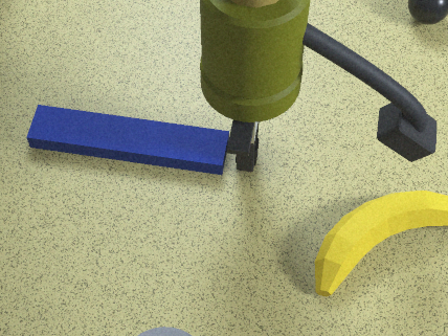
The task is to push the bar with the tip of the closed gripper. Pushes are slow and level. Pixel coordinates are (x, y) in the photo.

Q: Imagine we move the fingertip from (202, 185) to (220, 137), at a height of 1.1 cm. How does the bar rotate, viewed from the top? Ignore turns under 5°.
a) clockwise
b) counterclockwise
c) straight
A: b
